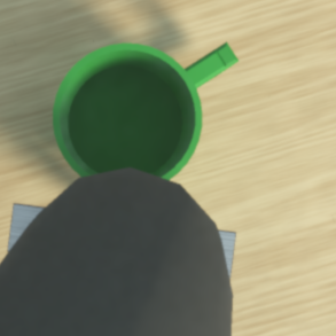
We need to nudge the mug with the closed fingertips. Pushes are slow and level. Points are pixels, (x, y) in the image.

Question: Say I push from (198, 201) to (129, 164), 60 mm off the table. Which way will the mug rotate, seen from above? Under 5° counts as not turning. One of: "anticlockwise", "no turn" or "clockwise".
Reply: clockwise
